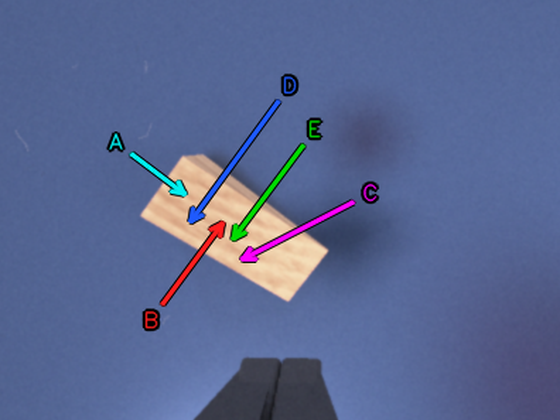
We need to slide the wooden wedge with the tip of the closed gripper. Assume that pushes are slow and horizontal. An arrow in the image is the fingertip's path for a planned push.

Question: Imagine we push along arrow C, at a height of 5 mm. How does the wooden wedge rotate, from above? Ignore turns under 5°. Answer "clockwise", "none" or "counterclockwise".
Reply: clockwise
